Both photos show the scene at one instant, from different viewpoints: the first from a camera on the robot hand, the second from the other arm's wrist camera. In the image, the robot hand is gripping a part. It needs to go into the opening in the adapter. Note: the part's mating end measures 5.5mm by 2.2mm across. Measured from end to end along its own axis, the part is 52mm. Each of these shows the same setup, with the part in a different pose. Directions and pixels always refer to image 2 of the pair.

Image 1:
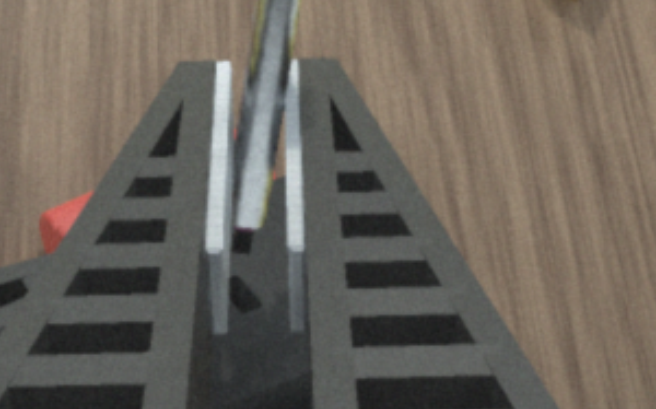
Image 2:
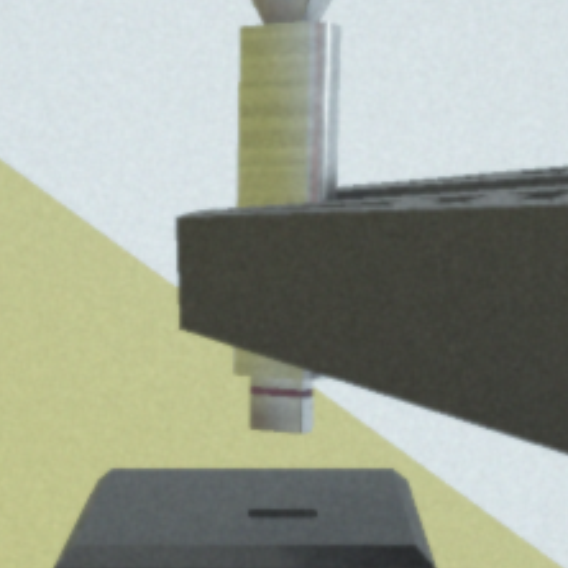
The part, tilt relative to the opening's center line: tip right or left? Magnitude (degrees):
2° left
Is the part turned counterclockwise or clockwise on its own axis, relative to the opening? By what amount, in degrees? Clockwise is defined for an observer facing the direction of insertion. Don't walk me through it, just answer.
30° clockwise
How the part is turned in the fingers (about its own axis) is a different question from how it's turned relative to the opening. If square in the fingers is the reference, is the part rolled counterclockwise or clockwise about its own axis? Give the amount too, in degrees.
0°
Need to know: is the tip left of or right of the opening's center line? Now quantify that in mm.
0.1 mm left
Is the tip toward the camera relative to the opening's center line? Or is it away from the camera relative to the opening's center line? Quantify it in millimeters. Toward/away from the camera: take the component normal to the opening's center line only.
0.0 mm
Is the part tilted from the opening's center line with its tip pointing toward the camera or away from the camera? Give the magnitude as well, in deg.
5° toward
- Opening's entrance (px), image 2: (282, 513)
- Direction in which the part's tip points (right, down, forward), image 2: [-0.02, 1.00, 0.08]

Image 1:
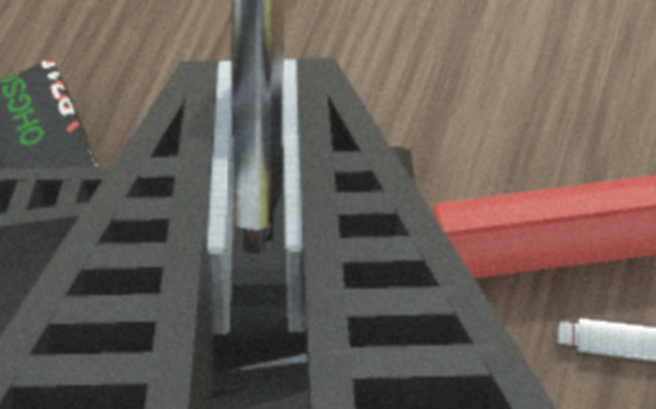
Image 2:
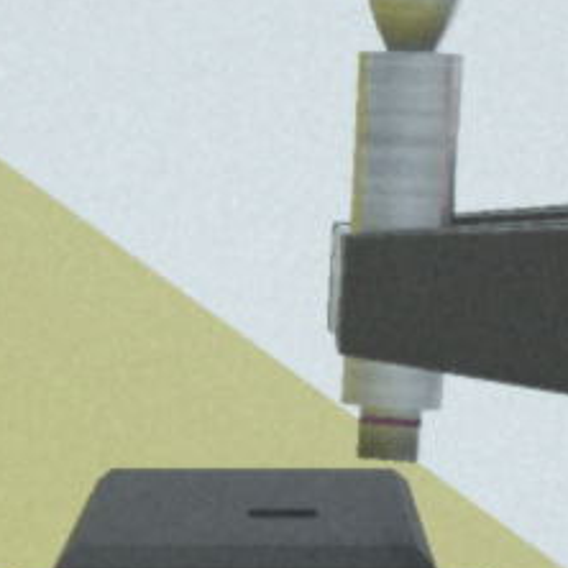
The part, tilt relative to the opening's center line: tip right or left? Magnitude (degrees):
3° left
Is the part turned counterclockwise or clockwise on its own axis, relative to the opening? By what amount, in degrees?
11° clockwise
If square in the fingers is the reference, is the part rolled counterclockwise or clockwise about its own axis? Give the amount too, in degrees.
13° clockwise
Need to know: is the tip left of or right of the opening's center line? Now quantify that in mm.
9.5 mm right
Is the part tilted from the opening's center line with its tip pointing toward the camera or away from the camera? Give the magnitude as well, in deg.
2° toward
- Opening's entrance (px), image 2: (282, 513)
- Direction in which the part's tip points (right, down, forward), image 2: [-0.04, 0.99, 0.14]
